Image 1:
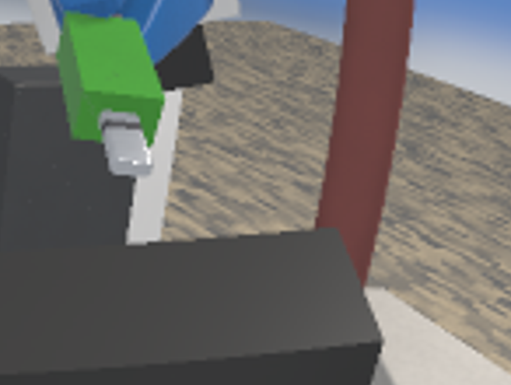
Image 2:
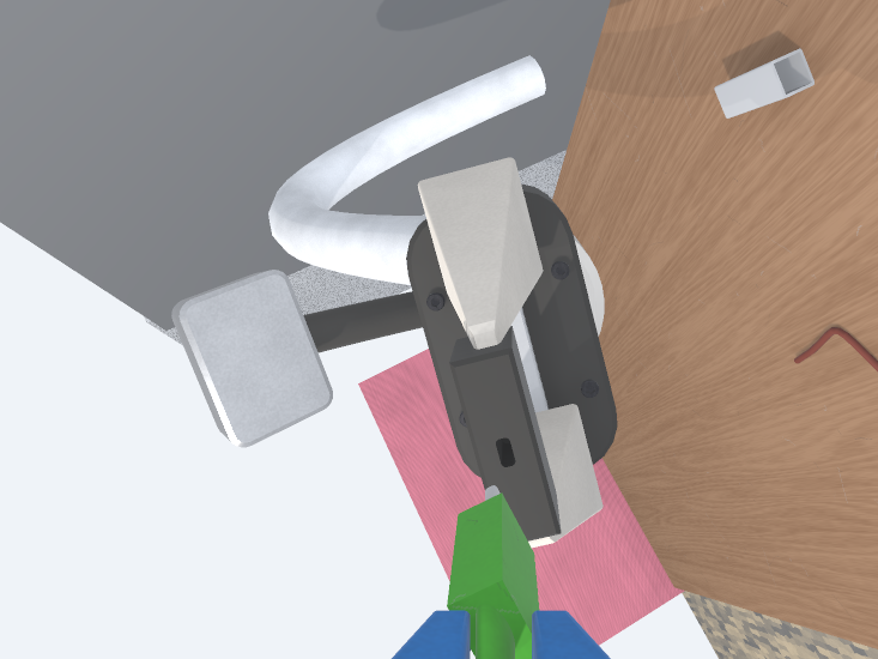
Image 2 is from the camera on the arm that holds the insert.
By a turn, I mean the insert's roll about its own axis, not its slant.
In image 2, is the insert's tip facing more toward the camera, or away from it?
Away

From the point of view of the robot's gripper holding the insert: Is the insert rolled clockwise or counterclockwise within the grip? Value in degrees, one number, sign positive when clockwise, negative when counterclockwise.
-27

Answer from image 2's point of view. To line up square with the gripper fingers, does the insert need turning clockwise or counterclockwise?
Clockwise
